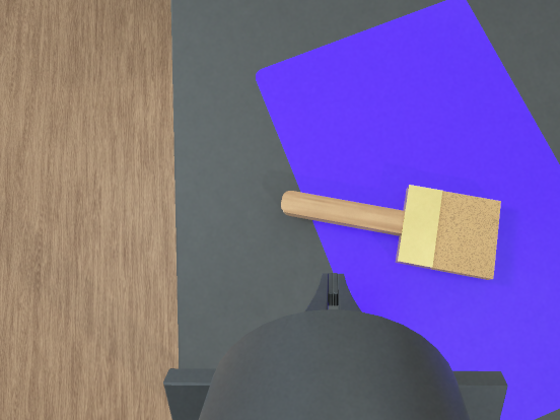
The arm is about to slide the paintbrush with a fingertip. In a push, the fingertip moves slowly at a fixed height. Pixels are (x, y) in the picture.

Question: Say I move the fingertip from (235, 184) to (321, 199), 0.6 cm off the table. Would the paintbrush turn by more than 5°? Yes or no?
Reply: No
